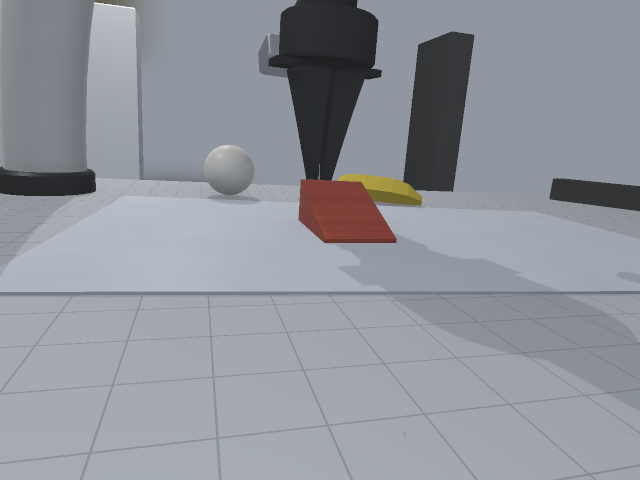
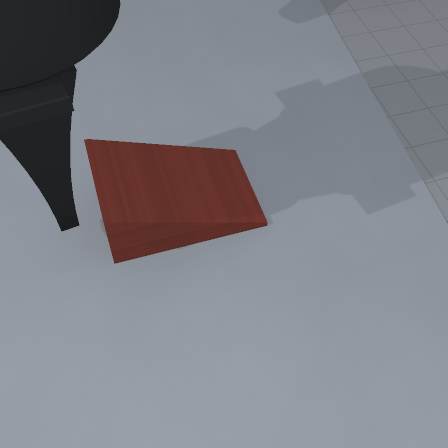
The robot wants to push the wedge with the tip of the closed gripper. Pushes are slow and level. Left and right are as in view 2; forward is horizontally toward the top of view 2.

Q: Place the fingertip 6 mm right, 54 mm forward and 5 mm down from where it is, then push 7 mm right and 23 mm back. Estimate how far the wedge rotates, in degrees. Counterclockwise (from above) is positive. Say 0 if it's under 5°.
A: 17
